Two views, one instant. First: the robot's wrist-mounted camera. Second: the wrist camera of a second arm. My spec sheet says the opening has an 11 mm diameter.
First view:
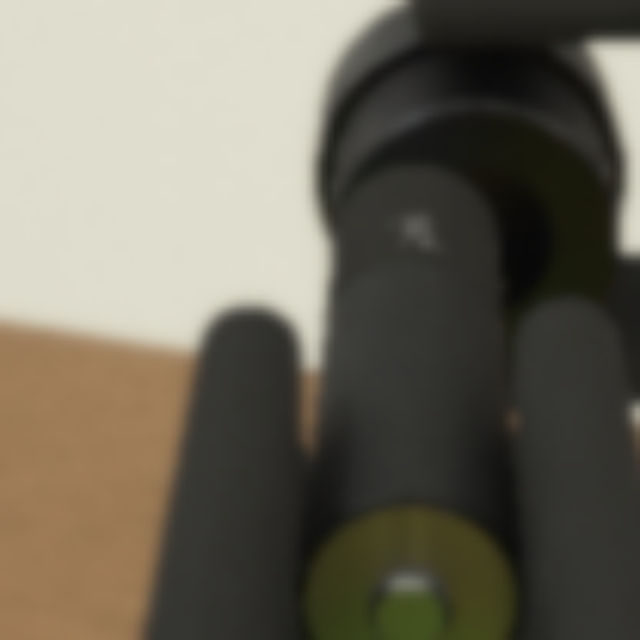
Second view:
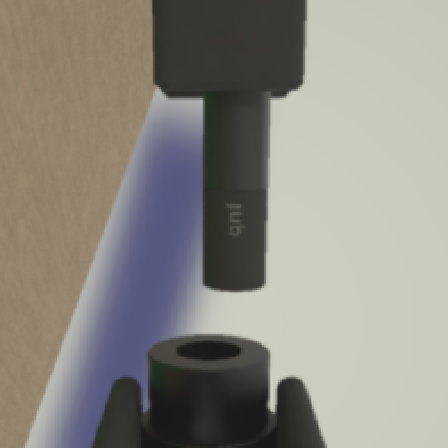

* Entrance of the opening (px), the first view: (475, 242)
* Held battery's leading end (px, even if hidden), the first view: (414, 240)
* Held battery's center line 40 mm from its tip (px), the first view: (410, 557)
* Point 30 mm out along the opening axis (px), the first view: (492, 445)
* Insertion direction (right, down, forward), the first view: [-0.01, -0.28, 0.96]
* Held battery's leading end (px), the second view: (233, 286)
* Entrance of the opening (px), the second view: (208, 350)
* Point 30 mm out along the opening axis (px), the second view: (208, 163)
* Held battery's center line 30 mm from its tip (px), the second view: (236, 97)
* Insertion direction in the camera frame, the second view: [0.00, 0.97, 0.26]
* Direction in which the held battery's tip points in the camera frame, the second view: [-0.01, 0.97, 0.25]
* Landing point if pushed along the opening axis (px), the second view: (233, 342)
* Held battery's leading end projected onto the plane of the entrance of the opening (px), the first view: (413, 186)

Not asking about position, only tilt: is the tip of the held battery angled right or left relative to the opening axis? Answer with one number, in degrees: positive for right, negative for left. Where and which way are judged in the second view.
0

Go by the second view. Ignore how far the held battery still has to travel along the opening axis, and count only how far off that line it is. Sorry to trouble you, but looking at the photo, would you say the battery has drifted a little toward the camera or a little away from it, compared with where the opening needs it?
away

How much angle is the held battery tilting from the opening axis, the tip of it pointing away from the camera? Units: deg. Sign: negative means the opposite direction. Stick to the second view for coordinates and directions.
0

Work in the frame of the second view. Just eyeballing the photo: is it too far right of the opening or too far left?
It's too far right.

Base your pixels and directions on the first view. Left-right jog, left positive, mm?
-4.0 mm
